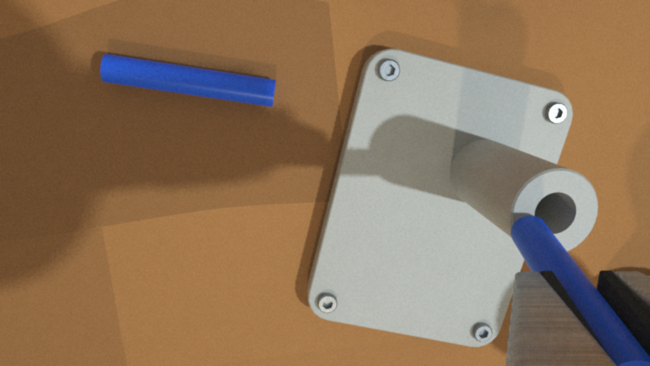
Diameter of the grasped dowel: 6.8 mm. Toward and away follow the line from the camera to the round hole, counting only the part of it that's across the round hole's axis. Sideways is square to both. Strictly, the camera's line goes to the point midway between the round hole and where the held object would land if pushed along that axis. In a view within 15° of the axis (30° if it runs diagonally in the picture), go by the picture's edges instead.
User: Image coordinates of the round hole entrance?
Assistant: (555, 213)
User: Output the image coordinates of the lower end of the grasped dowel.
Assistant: (528, 231)
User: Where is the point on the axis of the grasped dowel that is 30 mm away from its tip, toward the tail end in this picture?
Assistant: (594, 327)
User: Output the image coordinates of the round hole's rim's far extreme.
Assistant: (571, 223)
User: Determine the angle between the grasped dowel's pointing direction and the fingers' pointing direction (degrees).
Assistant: 0 deg
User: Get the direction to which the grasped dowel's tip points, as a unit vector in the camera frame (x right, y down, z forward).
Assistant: [0.06, -0.35, 0.93]
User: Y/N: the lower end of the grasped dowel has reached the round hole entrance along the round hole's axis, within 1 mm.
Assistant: yes
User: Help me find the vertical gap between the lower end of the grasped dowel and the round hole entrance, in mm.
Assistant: 0.8 mm
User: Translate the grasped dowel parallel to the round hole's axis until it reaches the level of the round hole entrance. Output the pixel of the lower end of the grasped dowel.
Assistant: (526, 230)
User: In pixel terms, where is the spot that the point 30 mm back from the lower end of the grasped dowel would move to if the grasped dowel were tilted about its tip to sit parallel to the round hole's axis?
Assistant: (630, 301)
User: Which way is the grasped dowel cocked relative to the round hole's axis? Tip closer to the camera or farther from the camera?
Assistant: farther
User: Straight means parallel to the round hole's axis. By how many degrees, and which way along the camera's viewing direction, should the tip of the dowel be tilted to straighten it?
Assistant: 3° toward the camera
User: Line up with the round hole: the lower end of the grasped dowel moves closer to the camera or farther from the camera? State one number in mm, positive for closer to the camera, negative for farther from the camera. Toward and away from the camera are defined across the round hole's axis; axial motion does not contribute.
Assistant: -3.0
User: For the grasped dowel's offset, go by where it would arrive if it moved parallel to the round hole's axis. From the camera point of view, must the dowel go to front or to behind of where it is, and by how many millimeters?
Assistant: To behind, 3.0 mm
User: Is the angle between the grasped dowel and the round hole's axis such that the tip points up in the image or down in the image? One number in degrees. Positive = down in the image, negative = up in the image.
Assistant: -11
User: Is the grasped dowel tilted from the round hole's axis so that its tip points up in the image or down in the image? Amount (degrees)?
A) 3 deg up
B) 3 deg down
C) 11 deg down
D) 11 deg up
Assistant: D
